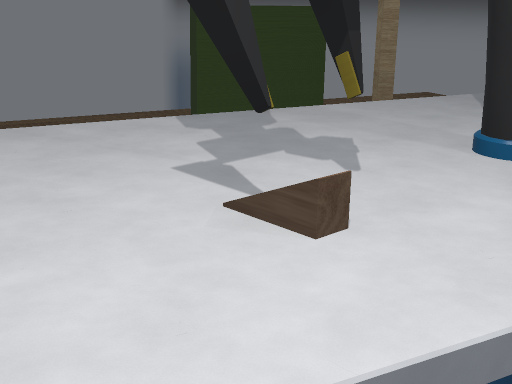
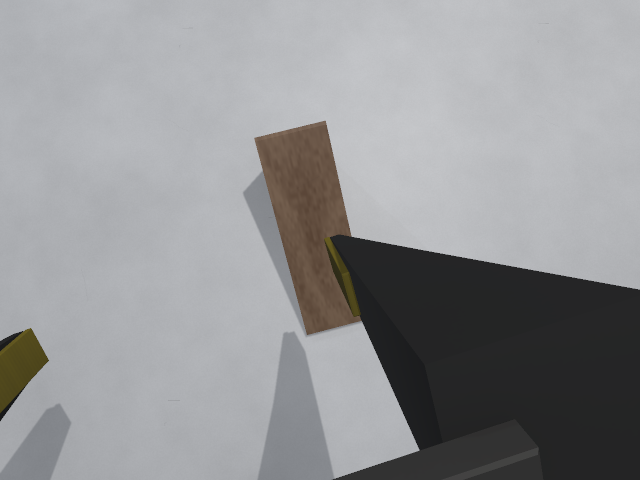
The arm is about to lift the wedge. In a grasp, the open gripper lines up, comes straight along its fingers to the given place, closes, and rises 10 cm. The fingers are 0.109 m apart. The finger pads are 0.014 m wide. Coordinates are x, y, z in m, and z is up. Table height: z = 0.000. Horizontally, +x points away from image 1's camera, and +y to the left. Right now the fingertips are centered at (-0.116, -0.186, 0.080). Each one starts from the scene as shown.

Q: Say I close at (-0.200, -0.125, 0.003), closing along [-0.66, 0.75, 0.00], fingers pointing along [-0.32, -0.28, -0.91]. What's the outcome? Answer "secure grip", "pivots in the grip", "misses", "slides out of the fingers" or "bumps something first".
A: bumps something first

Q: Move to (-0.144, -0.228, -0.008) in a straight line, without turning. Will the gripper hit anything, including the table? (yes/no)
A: yes

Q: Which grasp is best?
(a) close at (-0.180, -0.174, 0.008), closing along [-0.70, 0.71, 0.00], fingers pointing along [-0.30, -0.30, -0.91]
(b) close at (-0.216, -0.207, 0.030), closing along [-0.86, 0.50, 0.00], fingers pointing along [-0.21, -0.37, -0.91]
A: (a)

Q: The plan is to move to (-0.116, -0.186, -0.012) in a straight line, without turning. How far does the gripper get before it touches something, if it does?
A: About 0.064 m

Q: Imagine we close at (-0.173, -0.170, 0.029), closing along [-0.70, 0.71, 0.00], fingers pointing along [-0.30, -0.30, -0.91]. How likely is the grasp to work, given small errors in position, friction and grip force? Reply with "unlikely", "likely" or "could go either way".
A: could go either way

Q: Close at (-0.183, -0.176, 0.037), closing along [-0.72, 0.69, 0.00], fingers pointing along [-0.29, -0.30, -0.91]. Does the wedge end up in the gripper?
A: No

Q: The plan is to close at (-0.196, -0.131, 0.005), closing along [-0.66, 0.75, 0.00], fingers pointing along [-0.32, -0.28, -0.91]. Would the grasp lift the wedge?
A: No.

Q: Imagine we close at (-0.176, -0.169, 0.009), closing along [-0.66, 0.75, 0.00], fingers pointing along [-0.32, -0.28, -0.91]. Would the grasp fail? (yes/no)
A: no

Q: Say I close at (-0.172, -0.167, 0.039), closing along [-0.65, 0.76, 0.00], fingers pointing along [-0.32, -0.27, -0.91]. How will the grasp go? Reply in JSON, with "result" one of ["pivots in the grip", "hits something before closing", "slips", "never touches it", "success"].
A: {"result": "never touches it"}

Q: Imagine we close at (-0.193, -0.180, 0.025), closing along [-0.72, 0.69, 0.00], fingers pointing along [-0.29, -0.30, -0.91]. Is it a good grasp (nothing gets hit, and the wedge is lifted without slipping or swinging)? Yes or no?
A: Yes

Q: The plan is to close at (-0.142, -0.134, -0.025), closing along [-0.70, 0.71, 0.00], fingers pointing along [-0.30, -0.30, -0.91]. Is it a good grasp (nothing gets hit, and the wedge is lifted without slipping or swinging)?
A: No.
